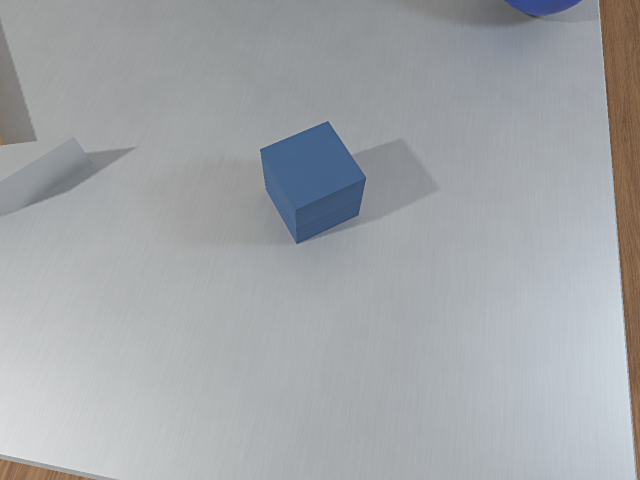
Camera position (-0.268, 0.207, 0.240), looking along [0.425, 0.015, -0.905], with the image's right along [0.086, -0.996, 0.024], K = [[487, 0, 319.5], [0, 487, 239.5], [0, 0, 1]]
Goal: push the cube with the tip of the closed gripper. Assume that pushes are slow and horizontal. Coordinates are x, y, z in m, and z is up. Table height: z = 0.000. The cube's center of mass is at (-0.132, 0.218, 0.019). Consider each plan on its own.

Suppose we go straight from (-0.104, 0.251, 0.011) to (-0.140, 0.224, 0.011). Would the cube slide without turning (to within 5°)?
No.

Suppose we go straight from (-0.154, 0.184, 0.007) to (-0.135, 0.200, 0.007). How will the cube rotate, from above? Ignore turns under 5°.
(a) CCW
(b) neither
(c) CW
a

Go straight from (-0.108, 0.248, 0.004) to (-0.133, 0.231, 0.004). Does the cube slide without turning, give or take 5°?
No.

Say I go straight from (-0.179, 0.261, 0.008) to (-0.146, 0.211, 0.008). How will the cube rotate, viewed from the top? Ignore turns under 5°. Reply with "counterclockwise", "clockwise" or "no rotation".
counterclockwise

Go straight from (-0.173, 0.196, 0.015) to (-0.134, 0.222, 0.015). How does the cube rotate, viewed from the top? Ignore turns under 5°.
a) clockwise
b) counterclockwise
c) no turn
a

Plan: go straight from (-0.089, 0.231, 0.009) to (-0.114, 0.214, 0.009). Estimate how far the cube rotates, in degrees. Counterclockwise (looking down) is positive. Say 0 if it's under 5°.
-21

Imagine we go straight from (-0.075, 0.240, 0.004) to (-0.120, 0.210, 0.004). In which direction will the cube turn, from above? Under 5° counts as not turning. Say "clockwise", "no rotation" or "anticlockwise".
clockwise

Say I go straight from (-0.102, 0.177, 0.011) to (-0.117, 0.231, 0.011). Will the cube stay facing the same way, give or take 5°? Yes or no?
No
